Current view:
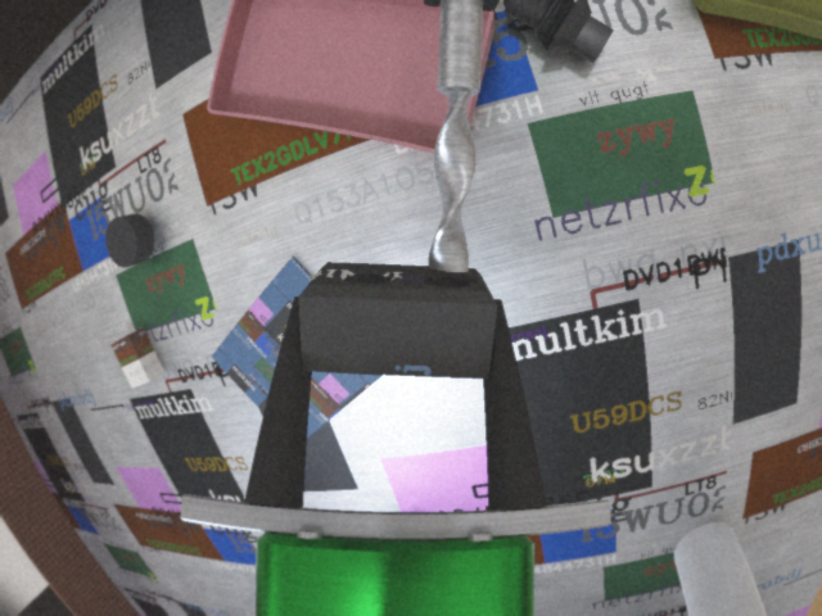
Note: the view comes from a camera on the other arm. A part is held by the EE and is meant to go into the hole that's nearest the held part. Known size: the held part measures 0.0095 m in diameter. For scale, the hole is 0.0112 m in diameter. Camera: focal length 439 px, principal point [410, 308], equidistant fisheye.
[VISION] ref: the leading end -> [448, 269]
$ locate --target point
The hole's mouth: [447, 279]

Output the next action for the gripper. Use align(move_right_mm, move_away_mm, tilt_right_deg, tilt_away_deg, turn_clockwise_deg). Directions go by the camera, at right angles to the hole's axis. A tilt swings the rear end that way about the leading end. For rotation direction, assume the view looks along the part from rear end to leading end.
align(0.0, 0.0, 0, 0, 0)
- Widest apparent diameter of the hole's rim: 47 px
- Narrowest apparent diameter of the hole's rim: 13 px
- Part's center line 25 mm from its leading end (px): [454, 161]
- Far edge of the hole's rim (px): [447, 272]
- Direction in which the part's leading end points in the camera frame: [-0.04, 0.94, 0.34]
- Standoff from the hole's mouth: 2 mm
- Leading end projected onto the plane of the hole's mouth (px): [447, 279]
